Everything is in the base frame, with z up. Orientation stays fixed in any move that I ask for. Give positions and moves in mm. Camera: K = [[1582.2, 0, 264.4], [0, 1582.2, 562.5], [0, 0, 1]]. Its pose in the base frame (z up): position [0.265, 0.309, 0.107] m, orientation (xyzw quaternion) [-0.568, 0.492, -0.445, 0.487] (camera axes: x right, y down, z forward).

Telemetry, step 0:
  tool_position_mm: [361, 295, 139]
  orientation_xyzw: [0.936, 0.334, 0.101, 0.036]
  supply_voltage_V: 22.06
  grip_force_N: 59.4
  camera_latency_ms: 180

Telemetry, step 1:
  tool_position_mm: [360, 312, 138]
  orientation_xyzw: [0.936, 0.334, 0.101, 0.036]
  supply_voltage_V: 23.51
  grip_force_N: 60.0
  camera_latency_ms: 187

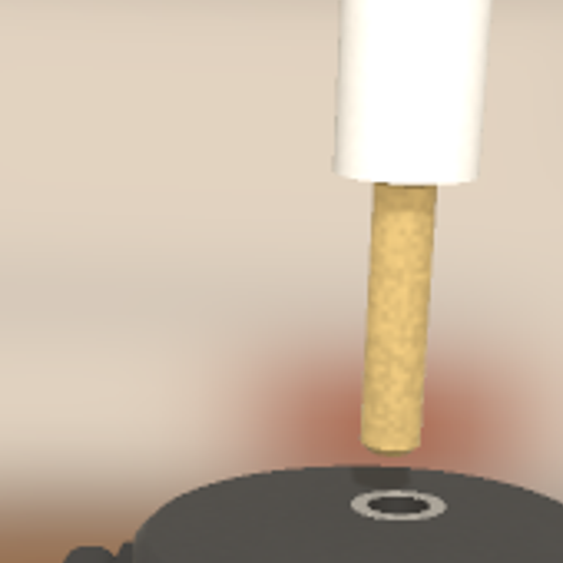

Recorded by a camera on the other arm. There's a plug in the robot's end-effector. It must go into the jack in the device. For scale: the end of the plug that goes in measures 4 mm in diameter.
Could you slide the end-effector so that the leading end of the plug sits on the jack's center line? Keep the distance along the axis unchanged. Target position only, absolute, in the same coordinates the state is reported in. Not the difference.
[360, 311, 138]
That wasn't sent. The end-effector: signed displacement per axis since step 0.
[-1, 17, -1]
